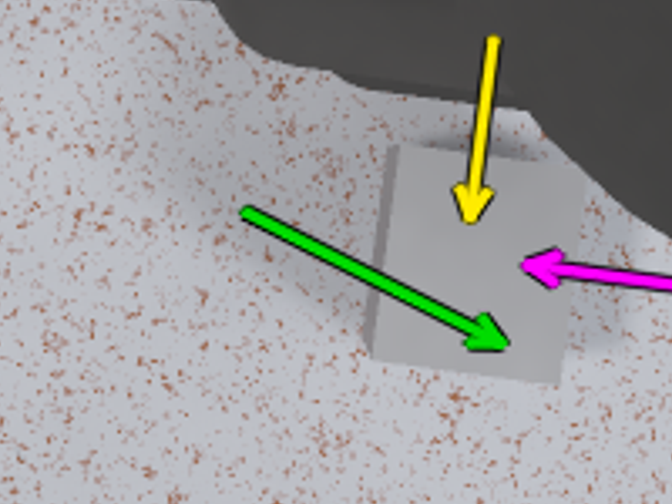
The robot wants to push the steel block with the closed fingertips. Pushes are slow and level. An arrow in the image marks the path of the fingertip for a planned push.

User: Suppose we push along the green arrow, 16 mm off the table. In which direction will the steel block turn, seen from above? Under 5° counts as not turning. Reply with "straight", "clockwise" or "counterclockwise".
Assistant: counterclockwise
